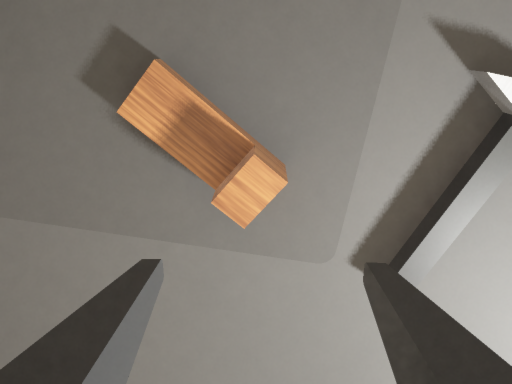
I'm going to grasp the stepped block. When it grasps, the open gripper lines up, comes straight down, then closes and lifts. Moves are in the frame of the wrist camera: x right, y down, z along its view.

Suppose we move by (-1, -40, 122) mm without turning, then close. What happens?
It's held firmly, and lifts cleanly.

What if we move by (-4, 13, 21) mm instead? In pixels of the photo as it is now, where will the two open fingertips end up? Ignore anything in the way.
(166, 291) and (338, 294)

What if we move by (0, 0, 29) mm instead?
(180, 253) and (343, 256)
